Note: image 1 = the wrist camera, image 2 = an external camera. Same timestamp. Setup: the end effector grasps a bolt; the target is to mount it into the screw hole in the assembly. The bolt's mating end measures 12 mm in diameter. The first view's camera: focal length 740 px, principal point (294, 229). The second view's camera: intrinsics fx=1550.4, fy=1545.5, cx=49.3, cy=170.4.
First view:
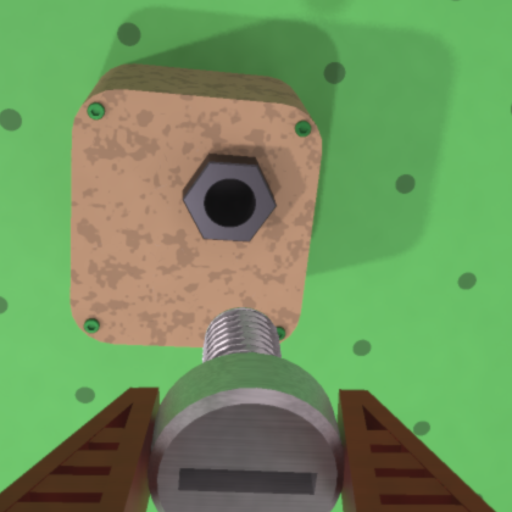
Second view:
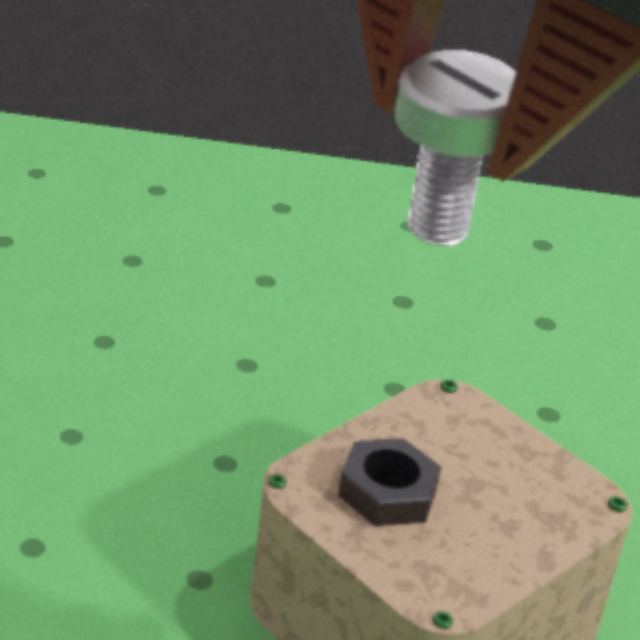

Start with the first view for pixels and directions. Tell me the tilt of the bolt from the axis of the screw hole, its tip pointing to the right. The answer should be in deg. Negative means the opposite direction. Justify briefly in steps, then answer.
Tip at (241, 339)
30 mm back along its center line: (246, 454)
If it were straight, that would be at (254, 464)
The difference has a component of 6.7 px to the left
At about 8.34 px/mm, that's 6.7 / 8.34 = 0.8 mm
Its back end leans asin(0.8 / 30) = 2° that way, so its tip points to the right
Final answer: 2
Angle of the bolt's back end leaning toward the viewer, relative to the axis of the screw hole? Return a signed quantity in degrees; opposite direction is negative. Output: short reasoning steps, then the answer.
If it were straight, the bolt would be seen about 30° from end-on
It's seen about 27° from end-on
Its back end leans 30 - 27 = 3° toward the viewer, so its tip points away from the viewer
Final answer: 3
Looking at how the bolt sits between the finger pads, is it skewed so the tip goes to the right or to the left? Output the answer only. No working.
left
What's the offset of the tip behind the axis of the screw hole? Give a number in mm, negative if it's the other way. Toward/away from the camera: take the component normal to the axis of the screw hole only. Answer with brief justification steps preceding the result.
The first view: tip at (241, 339), screw hole at (230, 203)
The second view: tip at (437, 229), screw hole at (391, 468)
Let g be the gap along the axis, d the offset away from the first view's camera, and s the offset to the right in the first view
s ≈ -0.8 mm
In the first view it looks 21.6 mm out along the axis: 0.33 g + 0.94 d + 0.01 s = 21.6
In the second view it looks 47.7 mm out along the axis: 0.74 g + 0.6 d + 0.29 s = 47.7
Solving: g = 64.5 mm, d = 0.3 mm
Final answer: 0.3
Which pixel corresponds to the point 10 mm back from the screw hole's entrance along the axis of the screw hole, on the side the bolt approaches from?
(231, 217)
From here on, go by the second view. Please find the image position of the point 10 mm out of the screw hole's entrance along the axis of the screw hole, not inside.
(397, 434)
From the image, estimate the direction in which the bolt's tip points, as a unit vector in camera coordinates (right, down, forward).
[0.01, 0.81, 0.58]
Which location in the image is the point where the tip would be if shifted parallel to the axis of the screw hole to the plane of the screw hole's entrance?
(395, 470)
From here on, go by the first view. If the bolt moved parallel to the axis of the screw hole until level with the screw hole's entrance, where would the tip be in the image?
(226, 203)
